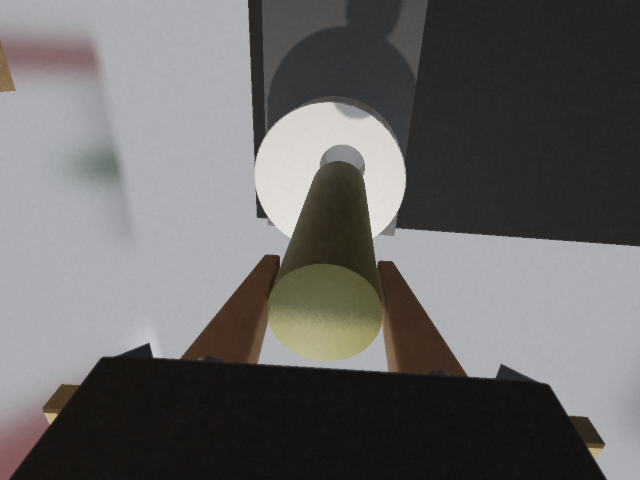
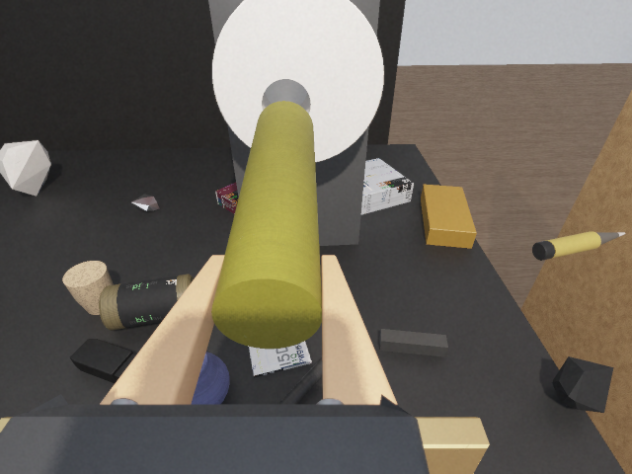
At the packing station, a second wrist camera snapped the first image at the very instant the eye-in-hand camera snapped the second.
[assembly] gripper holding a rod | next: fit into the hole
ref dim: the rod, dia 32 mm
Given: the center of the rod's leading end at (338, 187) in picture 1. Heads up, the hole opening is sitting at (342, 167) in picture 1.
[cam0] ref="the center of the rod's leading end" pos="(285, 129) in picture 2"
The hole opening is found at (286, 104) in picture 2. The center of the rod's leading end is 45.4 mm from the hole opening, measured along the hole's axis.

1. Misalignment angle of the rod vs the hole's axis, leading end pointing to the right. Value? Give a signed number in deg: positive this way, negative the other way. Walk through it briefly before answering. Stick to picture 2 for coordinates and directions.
Leading end at (285, 129)
50 mm back along its center line: (281, 174)
If it were straight, that would be at (285, 170)
The difference has a component of 4.8 px to the left
At about 2.18 px/mm, that's 4.8 / 2.18 = 2.2 mm
Its tail end leans asin(2.2 / 50) = 3° that way, so its leading end points to the right
Final answer: 3
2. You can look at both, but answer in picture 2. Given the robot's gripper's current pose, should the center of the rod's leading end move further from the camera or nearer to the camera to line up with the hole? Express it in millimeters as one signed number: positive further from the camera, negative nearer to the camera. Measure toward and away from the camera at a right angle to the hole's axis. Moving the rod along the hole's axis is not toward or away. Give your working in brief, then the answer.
Picture 2: leading end at (285, 129), hole at (286, 104)
Picture 1: leading end at (338, 187), hole at (342, 167)
Let g be the gap along the axis, d the offset away from picture 2's camera, and s the offset to the right in picture 2
s ≈ -0.9 mm
In picture 2 it looks 13.0 mm out along the axis: 0.3 g + 0.95 d + 0.01 s = 13.0
In picture 1 it looks 12.0 mm out along the axis: 0.26 g - 0.95 d + 0.16 s = 12.0
Solving: g = 44.9 mm, d = -0.5 mm
Final answer: 0.5
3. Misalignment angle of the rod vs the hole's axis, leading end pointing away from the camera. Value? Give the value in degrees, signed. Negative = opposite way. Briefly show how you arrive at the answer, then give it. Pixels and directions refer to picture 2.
Leading end at (285, 129)
50 mm back along its center line: (281, 174)
If it were straight, that would be at (285, 170)
The difference has a component of 4.1 px further from the camera
At about 1.98 px/mm, that's 4.1 / 1.98 = 2.1 mm
Its tail end leans asin(2.1 / 50) = 2° that way, so its leading end points nearer to the camera
Final answer: -2
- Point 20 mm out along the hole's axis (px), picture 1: (339, 175)
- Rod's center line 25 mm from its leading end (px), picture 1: (336, 200)
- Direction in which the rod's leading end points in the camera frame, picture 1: [0.07, -0.41, 0.91]
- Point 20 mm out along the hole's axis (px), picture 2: (286, 115)
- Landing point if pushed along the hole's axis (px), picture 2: (285, 104)
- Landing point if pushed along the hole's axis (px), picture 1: (343, 168)
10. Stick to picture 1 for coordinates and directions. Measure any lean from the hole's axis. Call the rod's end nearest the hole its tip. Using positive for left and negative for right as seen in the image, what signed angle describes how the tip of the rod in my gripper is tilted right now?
3°
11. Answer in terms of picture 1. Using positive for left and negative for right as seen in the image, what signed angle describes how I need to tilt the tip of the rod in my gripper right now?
-3°
